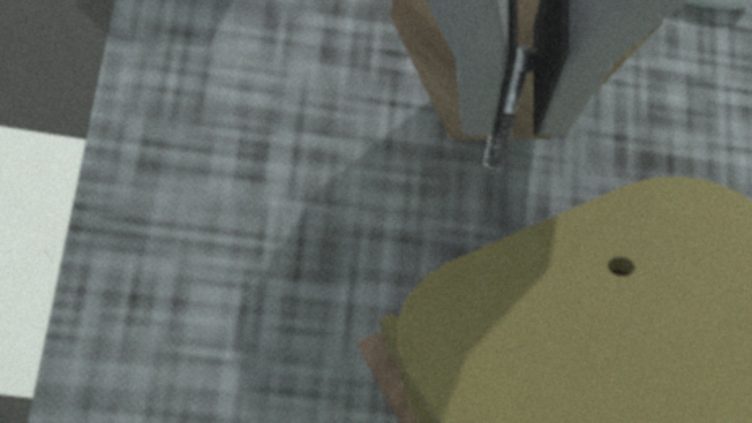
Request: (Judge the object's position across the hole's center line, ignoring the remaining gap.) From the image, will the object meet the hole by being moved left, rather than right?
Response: No
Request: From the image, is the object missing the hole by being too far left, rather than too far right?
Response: Yes
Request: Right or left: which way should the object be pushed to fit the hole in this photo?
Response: It should be pushed to the right.
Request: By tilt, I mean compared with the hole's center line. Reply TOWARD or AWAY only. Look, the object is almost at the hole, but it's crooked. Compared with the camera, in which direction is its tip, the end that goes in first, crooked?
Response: TOWARD
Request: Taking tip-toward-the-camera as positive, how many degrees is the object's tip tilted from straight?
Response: 22 degrees
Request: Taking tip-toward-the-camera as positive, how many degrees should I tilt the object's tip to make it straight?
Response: -22 degrees
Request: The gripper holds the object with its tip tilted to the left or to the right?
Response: The tip is tilted to the left.
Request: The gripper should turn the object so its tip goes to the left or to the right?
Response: So the tip goes to the right.
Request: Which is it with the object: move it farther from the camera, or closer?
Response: Move it closer to the camera, 2 mm.
